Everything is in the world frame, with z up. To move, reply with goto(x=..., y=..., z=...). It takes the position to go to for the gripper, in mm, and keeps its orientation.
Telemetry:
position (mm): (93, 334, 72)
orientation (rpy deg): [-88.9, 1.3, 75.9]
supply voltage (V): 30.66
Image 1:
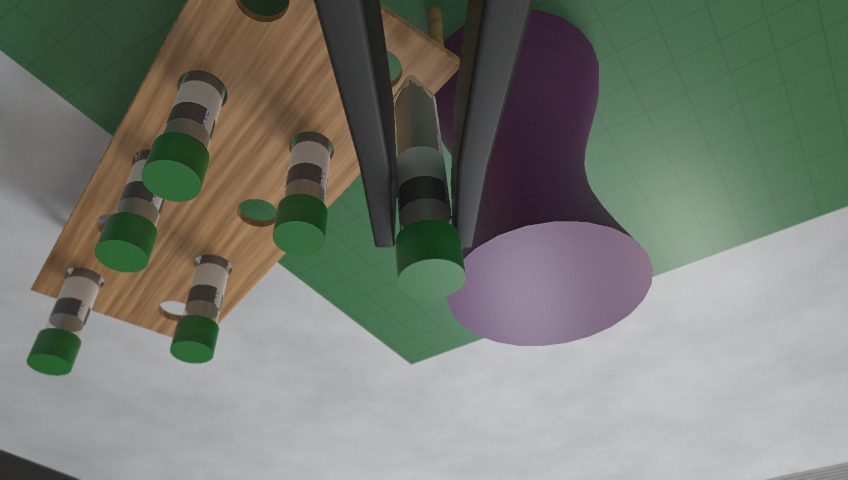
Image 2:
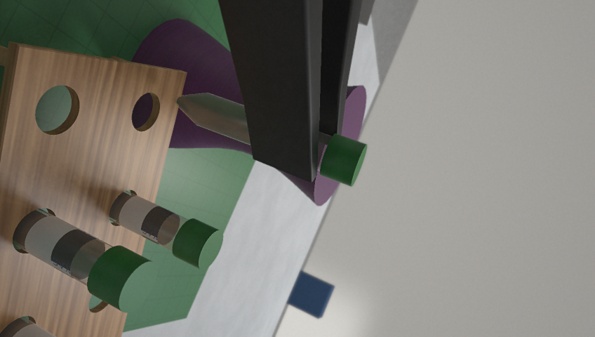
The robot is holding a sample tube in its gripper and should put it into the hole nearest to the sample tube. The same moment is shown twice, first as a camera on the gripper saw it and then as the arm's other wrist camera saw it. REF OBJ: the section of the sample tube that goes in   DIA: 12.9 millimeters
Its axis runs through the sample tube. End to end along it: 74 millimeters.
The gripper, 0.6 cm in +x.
goto(x=99, y=334, z=72)
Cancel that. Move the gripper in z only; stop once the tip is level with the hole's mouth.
goto(x=93, y=334, z=65)
